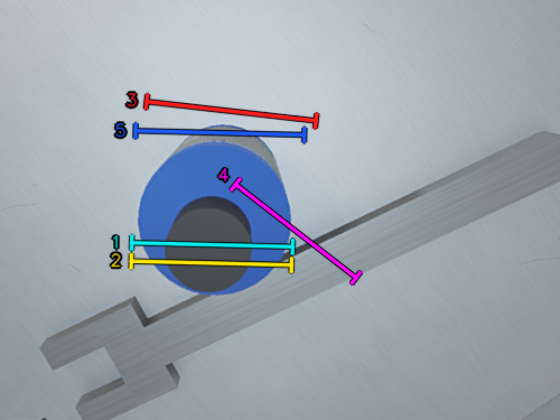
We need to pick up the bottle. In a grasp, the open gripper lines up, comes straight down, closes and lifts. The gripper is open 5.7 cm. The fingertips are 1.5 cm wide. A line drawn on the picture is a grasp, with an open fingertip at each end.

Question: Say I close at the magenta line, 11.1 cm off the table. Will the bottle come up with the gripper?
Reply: No
